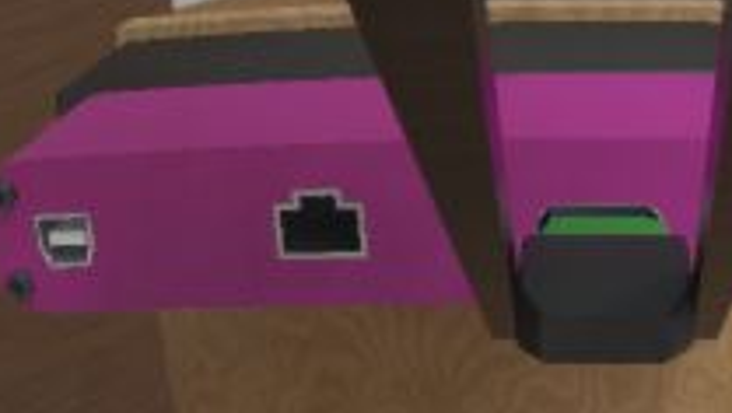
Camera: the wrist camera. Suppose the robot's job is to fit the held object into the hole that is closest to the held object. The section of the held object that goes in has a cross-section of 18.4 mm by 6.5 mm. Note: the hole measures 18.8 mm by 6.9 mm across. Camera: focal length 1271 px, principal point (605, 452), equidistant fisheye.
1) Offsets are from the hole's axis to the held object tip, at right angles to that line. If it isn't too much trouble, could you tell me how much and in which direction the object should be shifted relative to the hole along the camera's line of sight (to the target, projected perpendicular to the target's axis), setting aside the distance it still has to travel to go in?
2.6 mm away from the camera
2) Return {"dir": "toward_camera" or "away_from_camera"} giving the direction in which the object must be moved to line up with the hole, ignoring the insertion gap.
{"dir": "away_from_camera"}
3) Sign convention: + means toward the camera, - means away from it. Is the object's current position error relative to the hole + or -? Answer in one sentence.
The error is +.
